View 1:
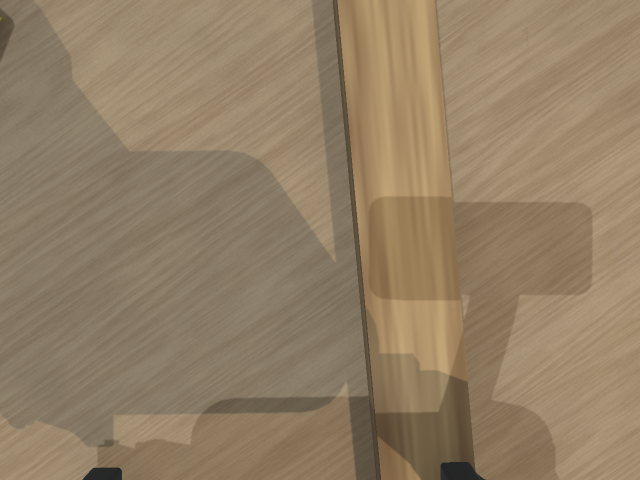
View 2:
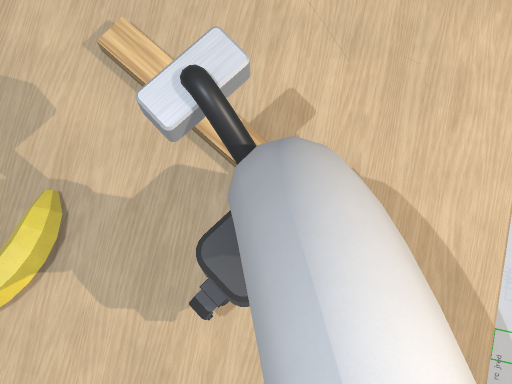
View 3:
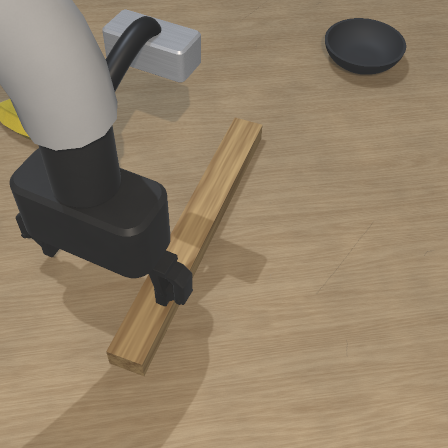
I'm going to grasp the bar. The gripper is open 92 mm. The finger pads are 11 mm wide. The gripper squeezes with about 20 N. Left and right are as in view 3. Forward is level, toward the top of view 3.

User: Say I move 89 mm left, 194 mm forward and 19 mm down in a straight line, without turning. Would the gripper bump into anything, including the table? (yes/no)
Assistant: yes
